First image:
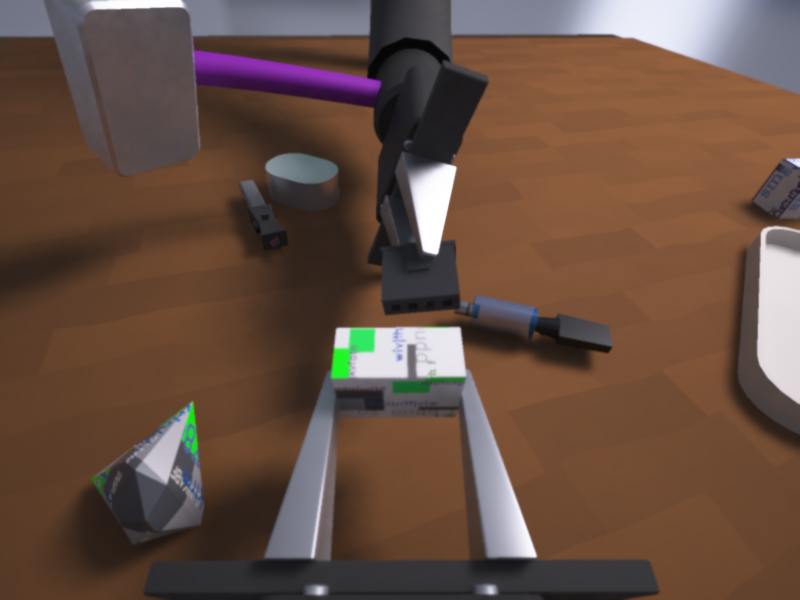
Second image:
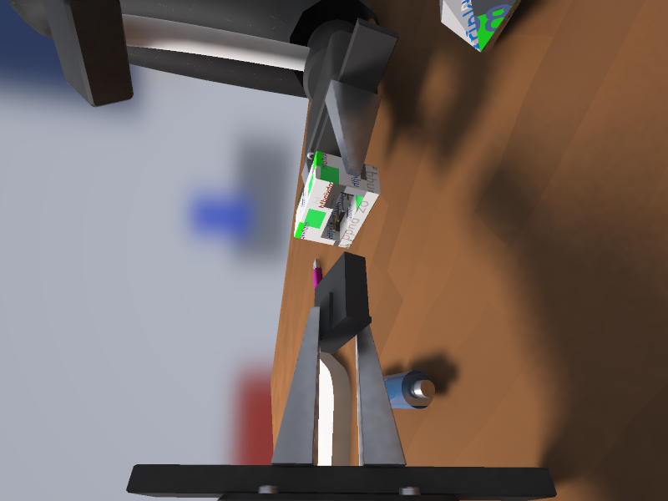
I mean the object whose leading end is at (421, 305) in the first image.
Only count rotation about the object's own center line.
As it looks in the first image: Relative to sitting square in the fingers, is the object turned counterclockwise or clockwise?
counterclockwise
